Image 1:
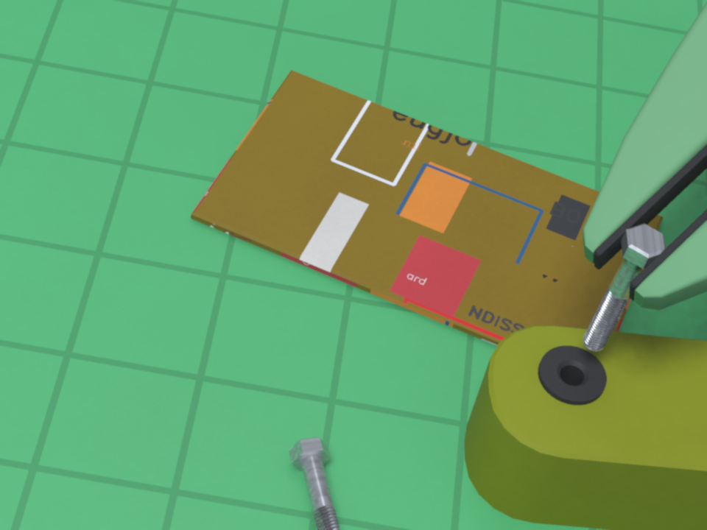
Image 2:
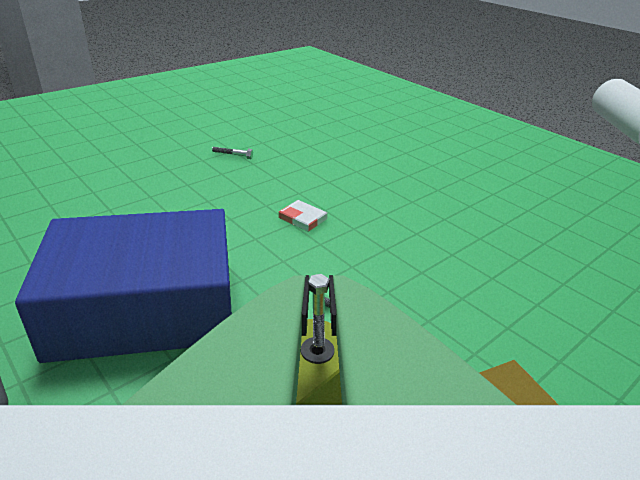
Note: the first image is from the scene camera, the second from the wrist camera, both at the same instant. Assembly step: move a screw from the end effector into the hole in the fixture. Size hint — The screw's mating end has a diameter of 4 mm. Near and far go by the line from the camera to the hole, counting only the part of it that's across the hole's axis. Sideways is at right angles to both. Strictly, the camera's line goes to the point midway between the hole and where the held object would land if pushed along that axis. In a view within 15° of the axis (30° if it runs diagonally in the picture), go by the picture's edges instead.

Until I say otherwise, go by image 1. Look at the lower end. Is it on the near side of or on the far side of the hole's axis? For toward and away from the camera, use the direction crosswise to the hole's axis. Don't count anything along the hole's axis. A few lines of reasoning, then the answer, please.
Image 1: lower end at [593, 342], hole at [573, 373]
Image 2: lower end at [318, 343], hole at [317, 348]
Let g be the gap along the axis, d the offset away from image 1's camera, and s the offset to the right in image 1
s ≈ 1.1 mm
In image 1 it looks 6.2 mm out along the axis: 0.63 g + 0.78 d = 6.2
In image 2 it looks 2.0 mm out along the axis: 0.68 g - 0.66 d - 0.31 s = 2.0
Solving: g = 6.3 mm, d = 2.9 mm
=> far side
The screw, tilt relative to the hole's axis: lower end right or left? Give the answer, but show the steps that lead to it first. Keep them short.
Lower end at [593, 342]
20 mm back along its center line: [630, 271]
If it were straight, that would be at [624, 269]
The difference has a component of 5.5 px right
At about 6.23 px/mm, that's 5.5 / 6.23 = 0.9 mm
Its back end leans asin(0.9 / 20) = 3° that way, so its lower end points left
=> left
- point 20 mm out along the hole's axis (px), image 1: [602, 303]
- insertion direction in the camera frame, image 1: [-0.13, 0.63, 0.76]
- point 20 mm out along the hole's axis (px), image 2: [319, 307]
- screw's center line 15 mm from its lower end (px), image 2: [318, 311]
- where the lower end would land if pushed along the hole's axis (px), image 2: [317, 355]
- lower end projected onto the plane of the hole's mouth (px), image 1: [584, 363]
